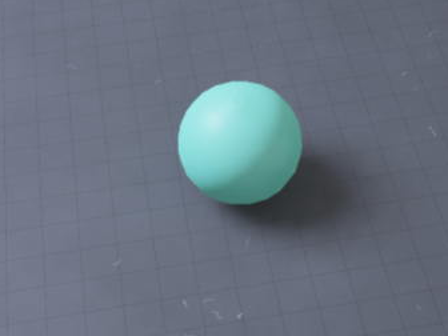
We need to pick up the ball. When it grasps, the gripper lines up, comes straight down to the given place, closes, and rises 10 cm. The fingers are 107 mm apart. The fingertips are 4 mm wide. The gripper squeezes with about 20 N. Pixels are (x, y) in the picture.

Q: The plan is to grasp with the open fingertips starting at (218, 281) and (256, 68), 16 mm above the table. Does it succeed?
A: Yes.
